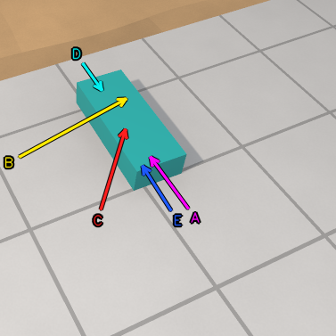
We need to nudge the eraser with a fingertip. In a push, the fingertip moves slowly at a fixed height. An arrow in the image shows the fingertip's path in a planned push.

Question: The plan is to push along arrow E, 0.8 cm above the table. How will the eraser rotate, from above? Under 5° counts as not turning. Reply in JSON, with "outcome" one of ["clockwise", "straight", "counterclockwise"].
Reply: {"outcome": "straight"}
